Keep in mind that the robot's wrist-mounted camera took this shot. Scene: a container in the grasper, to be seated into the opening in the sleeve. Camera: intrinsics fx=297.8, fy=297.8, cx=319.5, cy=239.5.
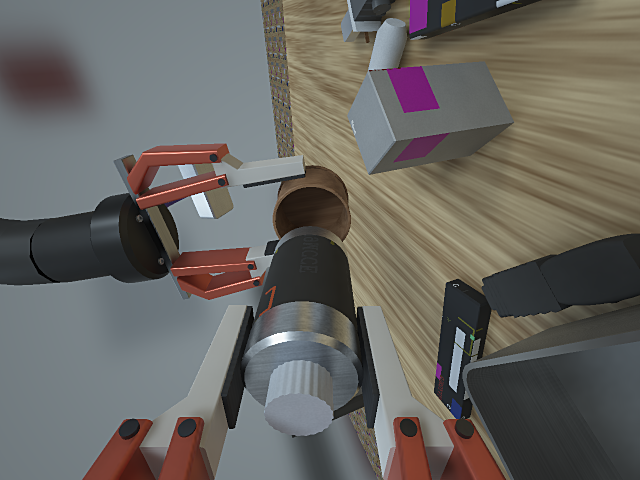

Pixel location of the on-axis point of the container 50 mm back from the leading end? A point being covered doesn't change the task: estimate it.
(306, 315)
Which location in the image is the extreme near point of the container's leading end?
(312, 227)
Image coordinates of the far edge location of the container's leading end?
(309, 284)
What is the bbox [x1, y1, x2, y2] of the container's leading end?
[278, 227, 344, 284]
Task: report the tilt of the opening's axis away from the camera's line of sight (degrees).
25.0°
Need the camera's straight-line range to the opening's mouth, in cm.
18.6 cm
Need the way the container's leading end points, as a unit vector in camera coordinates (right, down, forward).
[0.01, -0.46, 0.89]
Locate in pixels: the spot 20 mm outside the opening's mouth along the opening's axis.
(310, 237)
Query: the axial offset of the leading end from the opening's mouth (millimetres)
17 mm
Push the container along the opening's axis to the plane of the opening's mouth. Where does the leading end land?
(311, 244)
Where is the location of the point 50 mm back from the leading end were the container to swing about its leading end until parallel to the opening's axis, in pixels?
(308, 316)
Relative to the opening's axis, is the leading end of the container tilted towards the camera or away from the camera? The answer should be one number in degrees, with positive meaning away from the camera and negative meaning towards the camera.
0.8
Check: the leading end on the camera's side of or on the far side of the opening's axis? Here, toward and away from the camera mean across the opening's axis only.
far side
